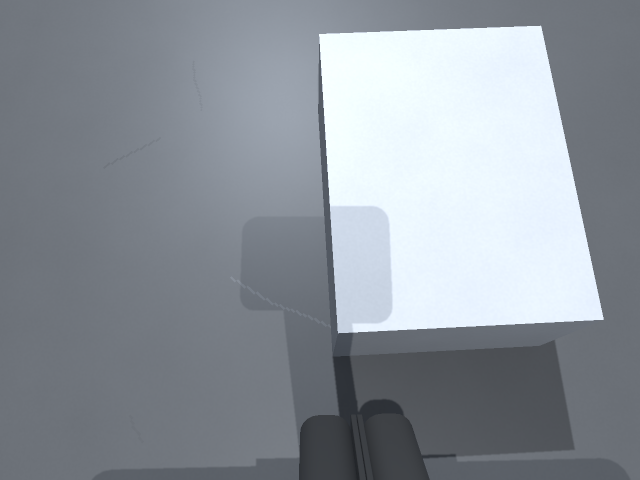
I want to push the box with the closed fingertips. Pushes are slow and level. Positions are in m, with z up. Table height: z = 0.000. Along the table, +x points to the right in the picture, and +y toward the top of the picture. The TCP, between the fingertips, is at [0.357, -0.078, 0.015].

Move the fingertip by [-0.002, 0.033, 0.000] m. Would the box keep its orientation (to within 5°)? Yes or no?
No

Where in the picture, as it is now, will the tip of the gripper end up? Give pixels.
[345, 304]

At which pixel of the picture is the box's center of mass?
[433, 196]

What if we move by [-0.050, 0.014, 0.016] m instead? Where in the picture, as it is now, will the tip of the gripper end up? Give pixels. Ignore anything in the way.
[147, 369]

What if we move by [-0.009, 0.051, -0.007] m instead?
[318, 248]

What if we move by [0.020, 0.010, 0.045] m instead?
[480, 374]

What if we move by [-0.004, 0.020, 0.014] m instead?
[341, 342]
